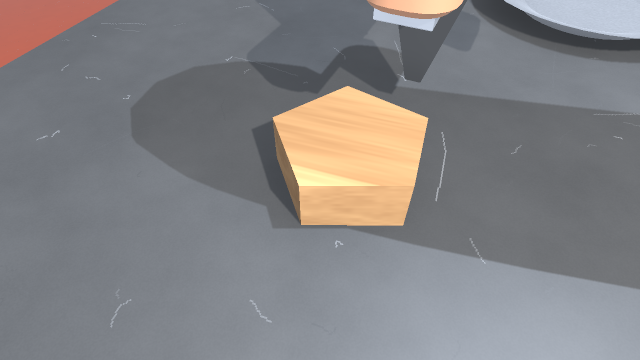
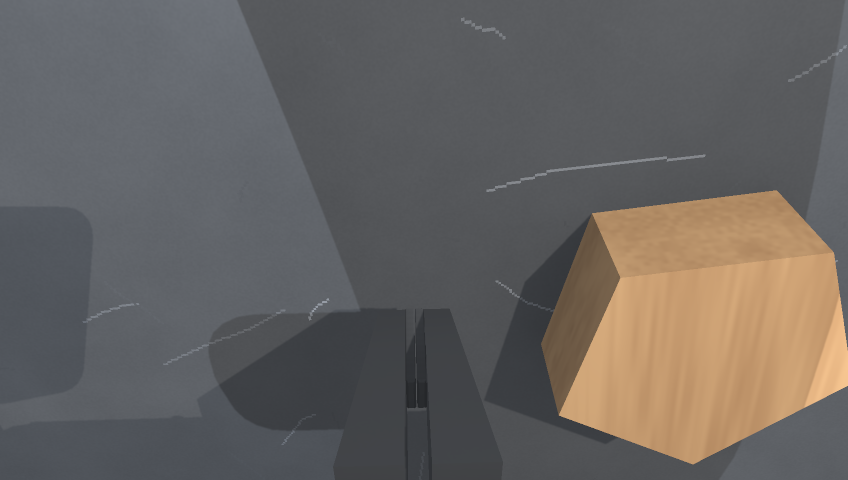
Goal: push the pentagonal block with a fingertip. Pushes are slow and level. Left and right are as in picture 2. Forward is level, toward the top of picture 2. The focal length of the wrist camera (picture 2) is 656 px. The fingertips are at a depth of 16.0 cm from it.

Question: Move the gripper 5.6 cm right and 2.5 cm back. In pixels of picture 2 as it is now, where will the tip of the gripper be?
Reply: [623, 387]

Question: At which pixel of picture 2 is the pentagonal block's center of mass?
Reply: [690, 329]

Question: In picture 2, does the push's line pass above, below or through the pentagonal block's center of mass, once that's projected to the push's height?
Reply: Below it

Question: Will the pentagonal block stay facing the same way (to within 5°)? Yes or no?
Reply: No

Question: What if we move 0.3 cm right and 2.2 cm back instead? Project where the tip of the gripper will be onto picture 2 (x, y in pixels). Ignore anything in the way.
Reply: [427, 384]
